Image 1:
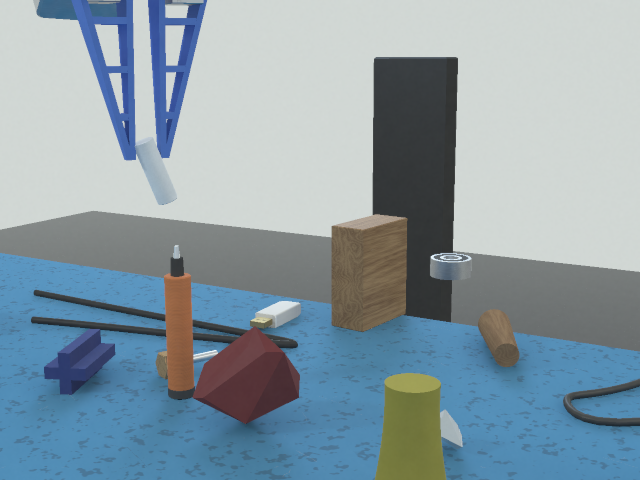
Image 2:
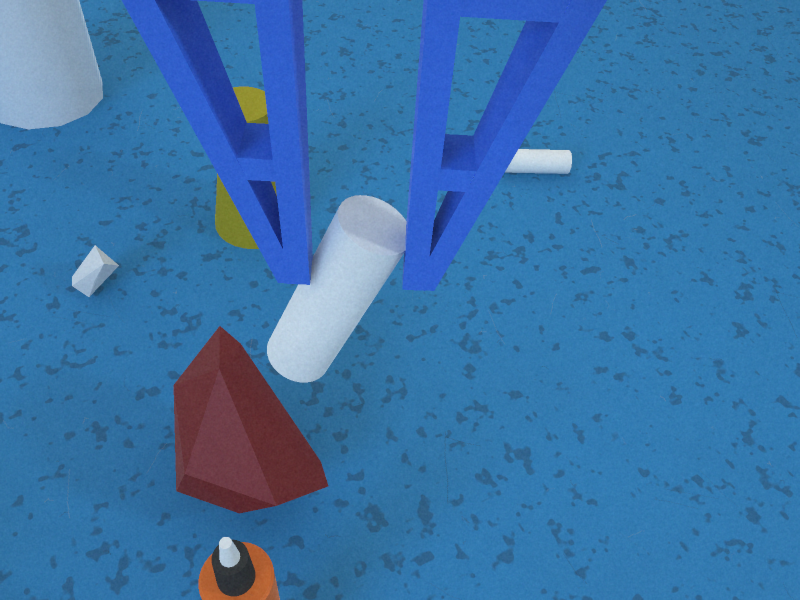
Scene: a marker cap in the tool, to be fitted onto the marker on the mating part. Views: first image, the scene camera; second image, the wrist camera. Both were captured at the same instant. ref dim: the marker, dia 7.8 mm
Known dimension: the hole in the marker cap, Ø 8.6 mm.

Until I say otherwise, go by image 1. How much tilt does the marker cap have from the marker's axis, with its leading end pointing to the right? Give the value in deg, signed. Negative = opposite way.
+20.0
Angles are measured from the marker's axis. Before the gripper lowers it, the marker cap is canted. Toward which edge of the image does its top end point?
Left
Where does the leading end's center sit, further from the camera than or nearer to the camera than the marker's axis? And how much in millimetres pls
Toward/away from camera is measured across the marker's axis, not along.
nearer, 24.9 mm
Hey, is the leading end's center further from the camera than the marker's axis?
no
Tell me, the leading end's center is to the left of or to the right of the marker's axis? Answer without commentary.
left
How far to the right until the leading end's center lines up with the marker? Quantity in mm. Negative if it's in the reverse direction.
+3.7
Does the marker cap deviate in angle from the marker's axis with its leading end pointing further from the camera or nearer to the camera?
further
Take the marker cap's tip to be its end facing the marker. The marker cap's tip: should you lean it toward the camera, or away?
toward
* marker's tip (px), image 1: (176, 245)
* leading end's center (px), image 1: (168, 200)
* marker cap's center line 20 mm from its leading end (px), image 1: (153, 166)
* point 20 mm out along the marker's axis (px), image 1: (175, 211)
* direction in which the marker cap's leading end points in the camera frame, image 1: [0.32, 0.87, 0.37]
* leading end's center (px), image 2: (297, 355)
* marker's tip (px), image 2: (225, 542)
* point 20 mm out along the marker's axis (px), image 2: (210, 493)
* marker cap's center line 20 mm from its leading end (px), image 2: (338, 286)
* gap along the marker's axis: 30.1 mm
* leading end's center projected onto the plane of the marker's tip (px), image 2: (305, 442)
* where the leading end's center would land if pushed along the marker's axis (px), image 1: (170, 255)
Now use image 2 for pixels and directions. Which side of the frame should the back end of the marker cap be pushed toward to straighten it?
Left
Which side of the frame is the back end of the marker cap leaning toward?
Right
